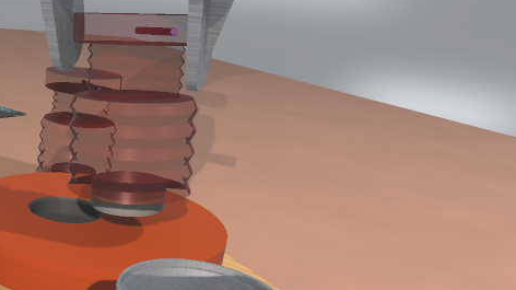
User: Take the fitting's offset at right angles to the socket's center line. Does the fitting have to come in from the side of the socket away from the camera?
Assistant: No

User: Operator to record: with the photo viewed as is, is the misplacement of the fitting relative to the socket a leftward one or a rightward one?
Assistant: Rightward

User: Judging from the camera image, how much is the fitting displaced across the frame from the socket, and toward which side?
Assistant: 23 mm toward the right

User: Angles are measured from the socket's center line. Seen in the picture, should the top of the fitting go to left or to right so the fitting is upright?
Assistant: right

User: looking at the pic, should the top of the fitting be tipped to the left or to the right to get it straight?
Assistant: right

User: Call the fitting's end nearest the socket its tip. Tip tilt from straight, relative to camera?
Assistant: 3° toward the camera.

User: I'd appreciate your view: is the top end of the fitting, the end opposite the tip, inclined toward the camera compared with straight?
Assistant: No

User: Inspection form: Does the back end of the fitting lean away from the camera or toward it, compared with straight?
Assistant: The back end leans 3° away from the camera.
